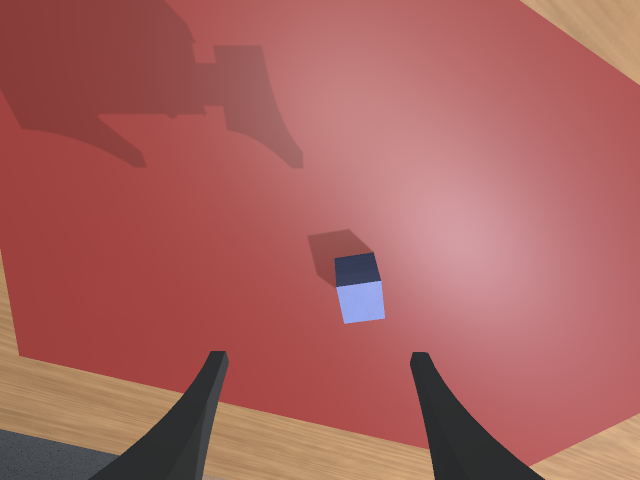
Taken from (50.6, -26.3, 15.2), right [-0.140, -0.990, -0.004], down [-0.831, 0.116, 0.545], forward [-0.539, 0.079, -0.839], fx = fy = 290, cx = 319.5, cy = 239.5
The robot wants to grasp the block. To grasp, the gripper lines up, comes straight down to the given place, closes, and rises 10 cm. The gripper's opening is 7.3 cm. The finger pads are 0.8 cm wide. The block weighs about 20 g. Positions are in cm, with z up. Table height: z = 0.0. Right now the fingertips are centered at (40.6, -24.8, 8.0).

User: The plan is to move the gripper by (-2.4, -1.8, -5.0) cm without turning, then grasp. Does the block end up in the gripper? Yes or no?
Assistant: No
